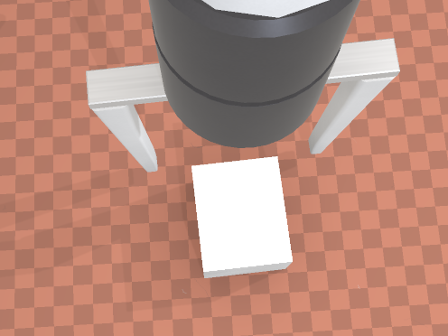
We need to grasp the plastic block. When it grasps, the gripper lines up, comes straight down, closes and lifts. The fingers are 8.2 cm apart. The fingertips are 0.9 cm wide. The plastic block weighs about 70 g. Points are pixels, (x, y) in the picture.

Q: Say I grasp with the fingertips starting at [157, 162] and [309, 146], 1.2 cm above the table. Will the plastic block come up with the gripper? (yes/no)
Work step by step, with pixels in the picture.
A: Way in: clear.
Between the pads: nothing. They close 0.5 cm to the side of it.
Answer: no
